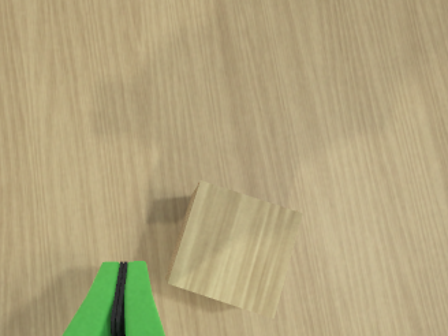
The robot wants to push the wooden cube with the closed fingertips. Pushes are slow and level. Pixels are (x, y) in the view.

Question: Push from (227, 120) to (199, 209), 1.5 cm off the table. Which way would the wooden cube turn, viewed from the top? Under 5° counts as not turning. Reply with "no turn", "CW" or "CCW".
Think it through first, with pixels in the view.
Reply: In the view, it goes mostly down.
The center of mass is at (227, 248).
The push's line passes left of the center of mass.
Pushing down, left of the center of mass, turns it counterclockwise.
Answer: CCW
